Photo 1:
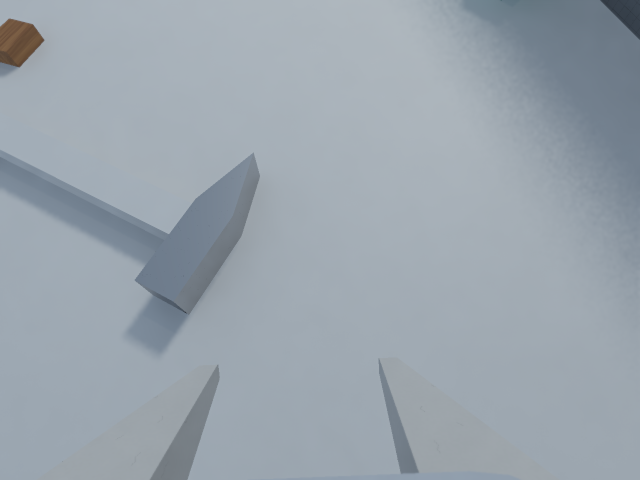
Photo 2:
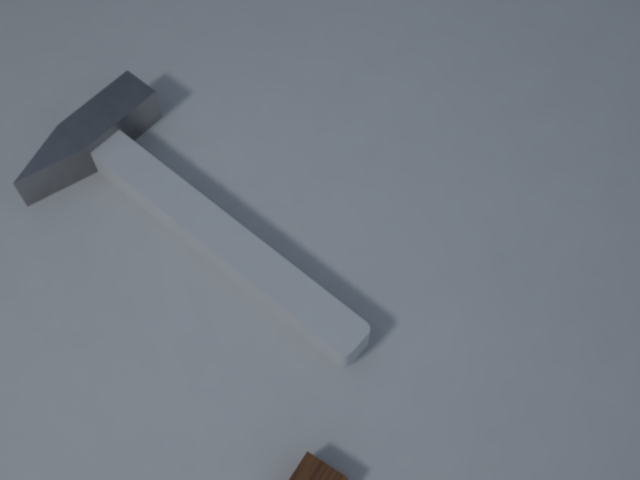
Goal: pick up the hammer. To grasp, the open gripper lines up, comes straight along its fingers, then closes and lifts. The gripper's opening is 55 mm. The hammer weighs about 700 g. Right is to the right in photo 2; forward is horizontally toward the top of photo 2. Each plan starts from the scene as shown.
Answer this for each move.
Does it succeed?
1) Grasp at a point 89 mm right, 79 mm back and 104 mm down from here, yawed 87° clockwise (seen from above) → No.
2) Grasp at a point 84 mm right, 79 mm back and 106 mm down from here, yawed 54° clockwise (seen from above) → No.
